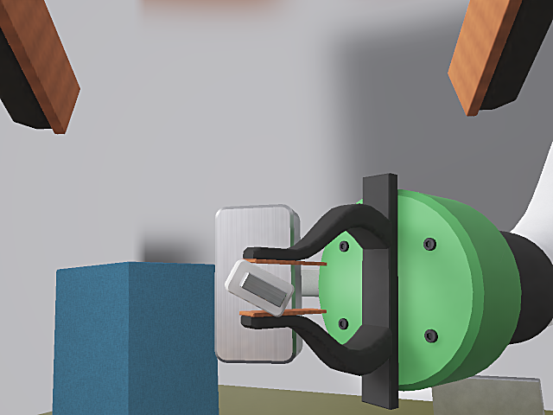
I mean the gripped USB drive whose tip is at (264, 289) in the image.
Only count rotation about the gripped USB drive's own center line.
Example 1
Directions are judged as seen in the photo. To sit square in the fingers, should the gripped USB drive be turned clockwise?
No
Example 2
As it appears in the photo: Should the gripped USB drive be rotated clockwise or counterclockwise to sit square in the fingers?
Counterclockwise
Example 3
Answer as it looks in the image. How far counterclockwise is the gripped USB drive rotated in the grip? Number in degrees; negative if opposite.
-26.0
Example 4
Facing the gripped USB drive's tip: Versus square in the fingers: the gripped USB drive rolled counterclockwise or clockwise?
Clockwise
